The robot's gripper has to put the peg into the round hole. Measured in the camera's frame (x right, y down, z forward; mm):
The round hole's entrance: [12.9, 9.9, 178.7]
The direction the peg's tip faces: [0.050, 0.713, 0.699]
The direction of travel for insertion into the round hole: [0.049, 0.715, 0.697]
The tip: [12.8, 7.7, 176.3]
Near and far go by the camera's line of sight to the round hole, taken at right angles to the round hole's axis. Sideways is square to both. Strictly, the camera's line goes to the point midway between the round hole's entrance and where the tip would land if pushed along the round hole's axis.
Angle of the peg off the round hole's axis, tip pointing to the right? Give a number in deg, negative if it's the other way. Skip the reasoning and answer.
0.0
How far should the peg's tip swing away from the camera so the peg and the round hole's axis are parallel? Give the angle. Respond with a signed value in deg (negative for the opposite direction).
-0.2
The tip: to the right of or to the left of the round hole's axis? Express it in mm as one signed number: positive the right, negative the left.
+0.1
